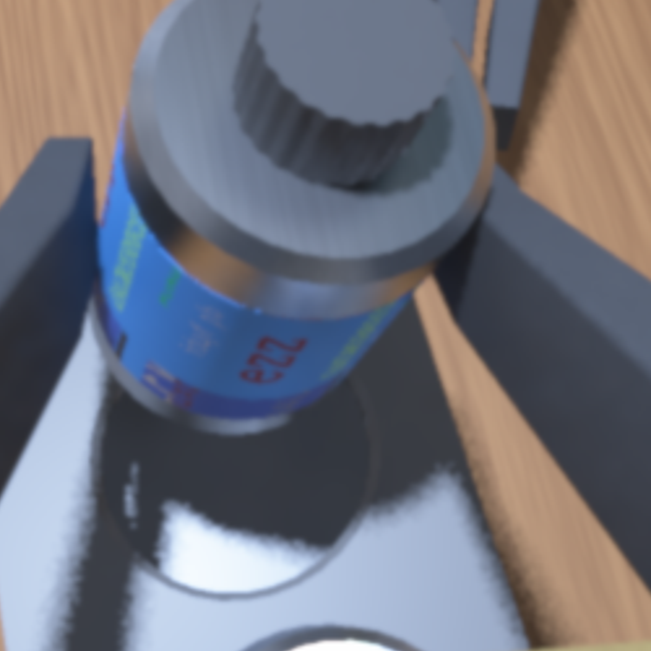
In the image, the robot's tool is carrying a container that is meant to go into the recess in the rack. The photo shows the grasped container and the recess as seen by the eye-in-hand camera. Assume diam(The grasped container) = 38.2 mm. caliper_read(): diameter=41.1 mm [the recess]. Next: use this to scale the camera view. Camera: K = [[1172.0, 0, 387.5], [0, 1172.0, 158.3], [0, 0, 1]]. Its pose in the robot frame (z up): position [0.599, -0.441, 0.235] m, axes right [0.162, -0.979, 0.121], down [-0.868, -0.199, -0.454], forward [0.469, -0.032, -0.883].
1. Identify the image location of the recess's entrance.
(237, 447)
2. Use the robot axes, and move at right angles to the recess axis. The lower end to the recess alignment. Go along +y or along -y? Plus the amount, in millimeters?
4.9 mm -y
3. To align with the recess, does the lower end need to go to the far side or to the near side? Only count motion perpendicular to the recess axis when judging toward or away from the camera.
Near side
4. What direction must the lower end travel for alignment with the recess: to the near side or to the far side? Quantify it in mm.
14.8 mm to the near side
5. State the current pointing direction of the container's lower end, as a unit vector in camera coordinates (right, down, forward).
[-0.29, 0.47, 0.83]
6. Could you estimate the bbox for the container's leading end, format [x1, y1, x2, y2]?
[101, 193, 344, 422]
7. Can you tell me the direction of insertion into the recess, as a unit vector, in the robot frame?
[0.00, 0.00, -1.00]
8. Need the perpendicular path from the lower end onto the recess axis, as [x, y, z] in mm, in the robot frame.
[-14.0, -4.9, 0.0]
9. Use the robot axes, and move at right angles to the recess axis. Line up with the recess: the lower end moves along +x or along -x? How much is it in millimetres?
14.0 mm -x
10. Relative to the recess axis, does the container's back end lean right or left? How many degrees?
10.2° right
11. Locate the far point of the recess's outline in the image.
(238, 319)
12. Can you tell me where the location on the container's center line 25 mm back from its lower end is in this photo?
(263, 227)
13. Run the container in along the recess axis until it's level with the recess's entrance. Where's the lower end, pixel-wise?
(226, 354)
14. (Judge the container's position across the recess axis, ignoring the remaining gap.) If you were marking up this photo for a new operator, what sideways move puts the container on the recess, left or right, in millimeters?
Right, 1.8 mm
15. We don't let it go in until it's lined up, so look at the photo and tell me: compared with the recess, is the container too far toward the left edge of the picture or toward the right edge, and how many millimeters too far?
Toward the left edge, 1.8 mm
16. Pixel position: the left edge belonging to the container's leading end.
(101, 294)
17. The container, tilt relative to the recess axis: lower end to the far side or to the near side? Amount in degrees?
1.5° to the near side
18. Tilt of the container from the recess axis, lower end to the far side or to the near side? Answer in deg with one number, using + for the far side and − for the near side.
-1.5
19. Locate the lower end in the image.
(226, 302)
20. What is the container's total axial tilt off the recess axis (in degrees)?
10.3
